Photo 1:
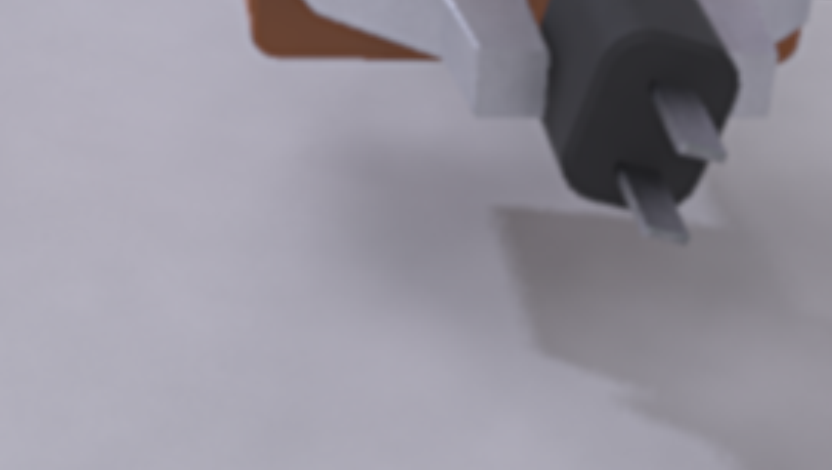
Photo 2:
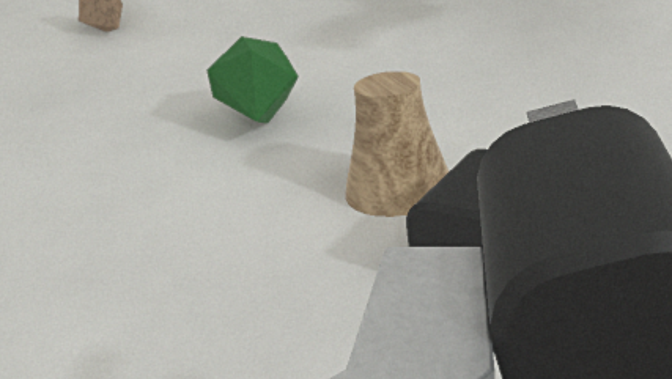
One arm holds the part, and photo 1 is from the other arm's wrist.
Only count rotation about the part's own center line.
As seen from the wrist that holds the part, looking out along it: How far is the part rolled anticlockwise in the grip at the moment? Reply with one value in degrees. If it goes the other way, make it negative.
16
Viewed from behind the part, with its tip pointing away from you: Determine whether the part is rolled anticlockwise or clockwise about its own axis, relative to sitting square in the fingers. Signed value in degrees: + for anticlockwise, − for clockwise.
16
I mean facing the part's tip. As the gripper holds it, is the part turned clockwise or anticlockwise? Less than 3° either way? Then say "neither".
Clockwise
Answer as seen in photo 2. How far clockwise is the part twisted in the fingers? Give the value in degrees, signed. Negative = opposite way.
-16
